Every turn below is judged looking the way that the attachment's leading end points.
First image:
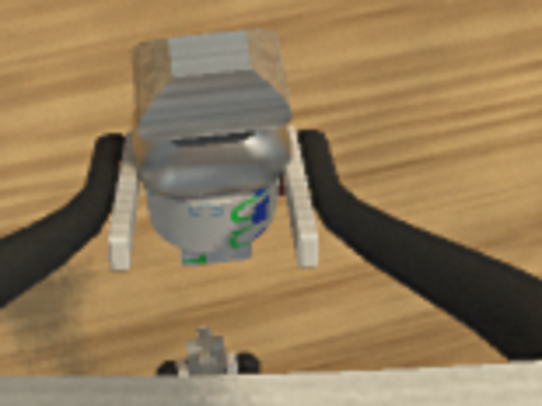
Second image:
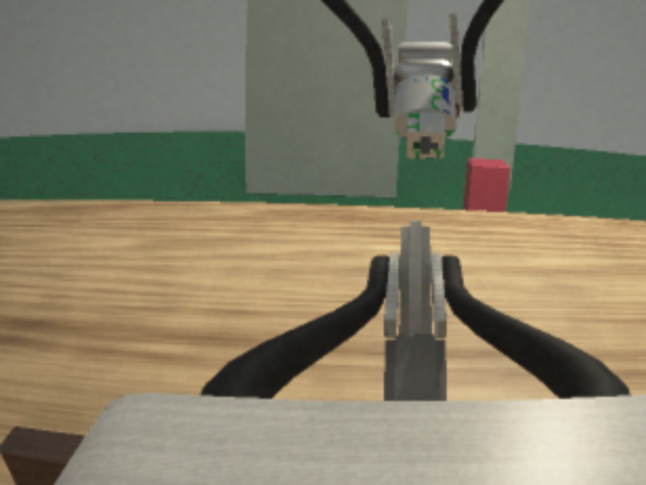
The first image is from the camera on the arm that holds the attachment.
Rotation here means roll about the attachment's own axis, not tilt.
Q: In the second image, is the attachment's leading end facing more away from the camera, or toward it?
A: toward
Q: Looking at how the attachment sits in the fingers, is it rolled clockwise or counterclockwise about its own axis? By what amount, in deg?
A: counterclockwise, 6°
